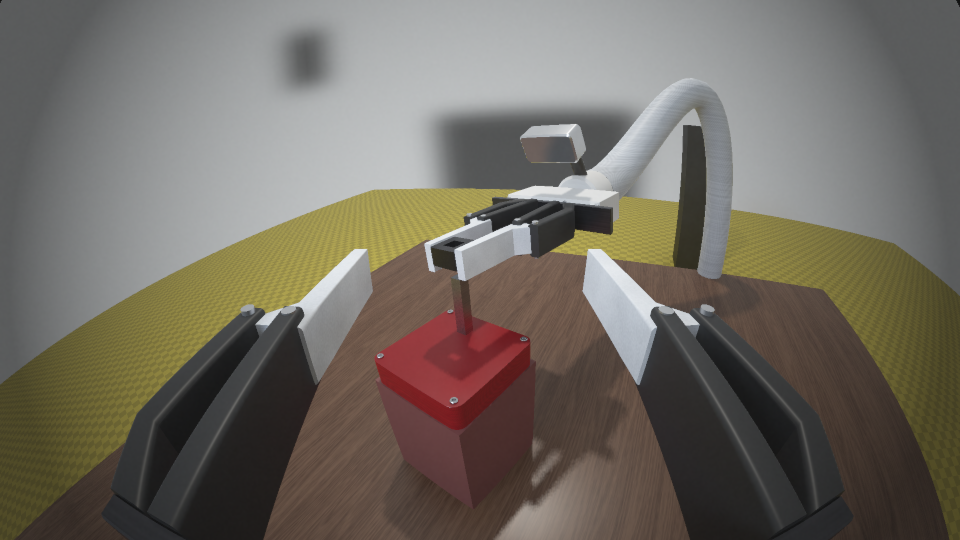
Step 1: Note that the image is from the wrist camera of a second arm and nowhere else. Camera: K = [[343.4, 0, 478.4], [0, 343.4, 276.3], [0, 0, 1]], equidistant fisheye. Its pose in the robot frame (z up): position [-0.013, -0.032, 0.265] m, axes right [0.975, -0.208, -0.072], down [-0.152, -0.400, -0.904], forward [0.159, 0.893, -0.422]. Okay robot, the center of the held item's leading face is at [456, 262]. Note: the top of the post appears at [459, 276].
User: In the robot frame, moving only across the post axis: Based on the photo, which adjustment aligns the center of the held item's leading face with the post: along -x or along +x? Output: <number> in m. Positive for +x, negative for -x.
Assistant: 0.0008
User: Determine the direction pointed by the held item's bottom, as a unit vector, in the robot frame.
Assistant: [0.04, -0.02, -1.00]
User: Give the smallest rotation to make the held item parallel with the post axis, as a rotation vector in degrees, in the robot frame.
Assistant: [1, 2, 0]
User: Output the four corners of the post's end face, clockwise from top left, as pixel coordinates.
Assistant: [450, 277], [458, 273], [467, 275], [459, 280]
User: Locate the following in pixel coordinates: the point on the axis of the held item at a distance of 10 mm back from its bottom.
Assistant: [454, 248]
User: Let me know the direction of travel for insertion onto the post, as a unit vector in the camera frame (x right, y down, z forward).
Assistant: [0.07, 0.90, 0.42]
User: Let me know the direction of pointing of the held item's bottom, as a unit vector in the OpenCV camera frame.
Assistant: [0.12, 0.91, 0.41]
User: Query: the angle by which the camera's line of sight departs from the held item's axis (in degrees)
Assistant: 69
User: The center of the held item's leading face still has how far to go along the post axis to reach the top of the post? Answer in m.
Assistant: 0.0111 m
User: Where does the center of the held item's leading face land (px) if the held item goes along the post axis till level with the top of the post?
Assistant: [458, 277]
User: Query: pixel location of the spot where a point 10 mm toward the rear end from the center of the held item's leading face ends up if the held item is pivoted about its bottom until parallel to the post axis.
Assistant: [455, 248]
